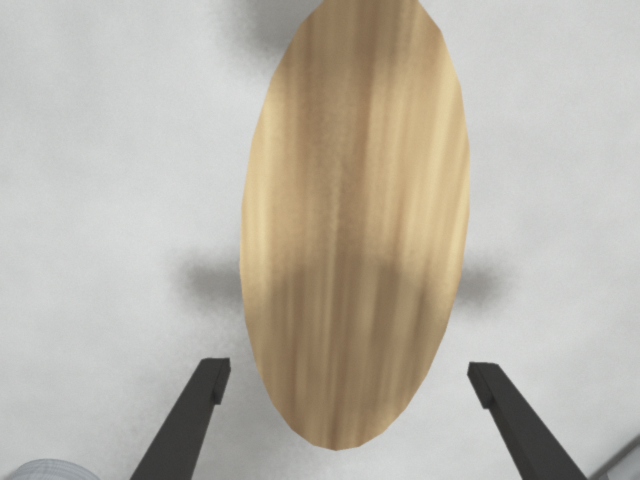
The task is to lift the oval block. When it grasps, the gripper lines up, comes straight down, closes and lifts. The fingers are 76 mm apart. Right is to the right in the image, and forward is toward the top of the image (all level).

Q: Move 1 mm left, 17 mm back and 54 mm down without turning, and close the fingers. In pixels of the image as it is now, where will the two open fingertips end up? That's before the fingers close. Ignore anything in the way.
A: [255, 313] and [419, 316]

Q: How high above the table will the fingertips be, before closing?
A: 9 mm

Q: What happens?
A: It's held firmly, and lifts cleanly.
